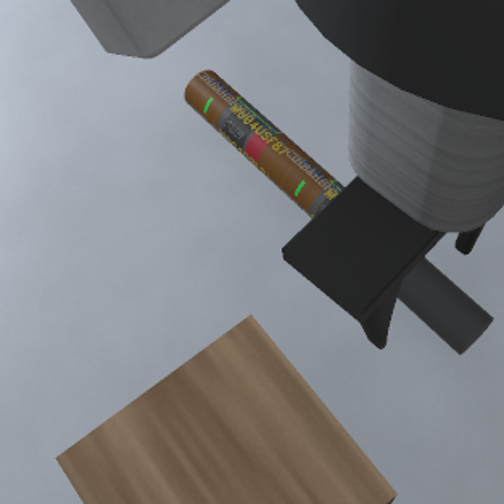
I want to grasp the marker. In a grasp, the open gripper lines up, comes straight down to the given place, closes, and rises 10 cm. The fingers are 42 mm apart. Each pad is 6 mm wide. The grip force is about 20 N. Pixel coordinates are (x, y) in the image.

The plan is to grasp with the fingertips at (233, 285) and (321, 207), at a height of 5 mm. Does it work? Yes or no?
No
